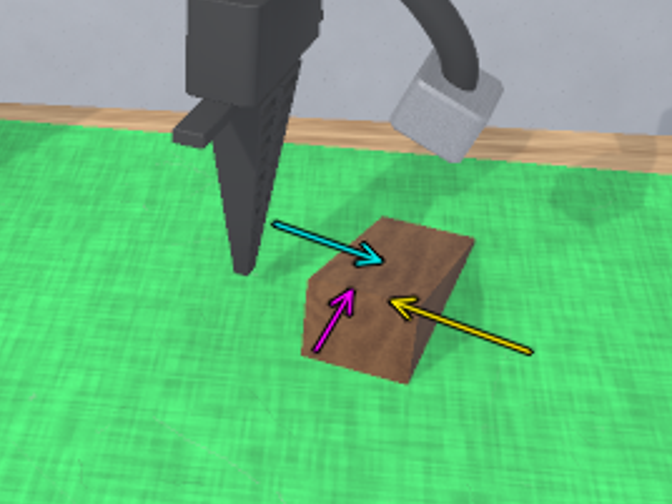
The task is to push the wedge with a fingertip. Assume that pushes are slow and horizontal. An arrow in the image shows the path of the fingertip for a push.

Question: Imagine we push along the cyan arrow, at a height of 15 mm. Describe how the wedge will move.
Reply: It slides, and turns clockwise by about 10° (seen from above).
